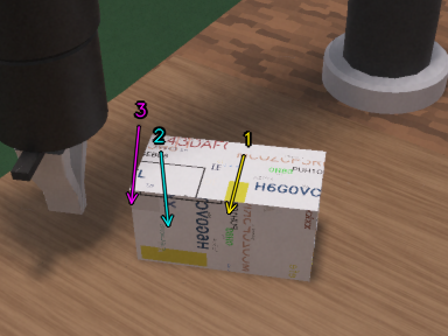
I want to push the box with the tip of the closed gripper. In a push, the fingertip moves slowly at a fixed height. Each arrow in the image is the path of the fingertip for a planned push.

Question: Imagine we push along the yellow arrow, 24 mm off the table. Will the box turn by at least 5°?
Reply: No

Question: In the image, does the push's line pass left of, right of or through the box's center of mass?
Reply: Through it

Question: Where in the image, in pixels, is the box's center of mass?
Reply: [229, 206]

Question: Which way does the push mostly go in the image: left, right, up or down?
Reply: down
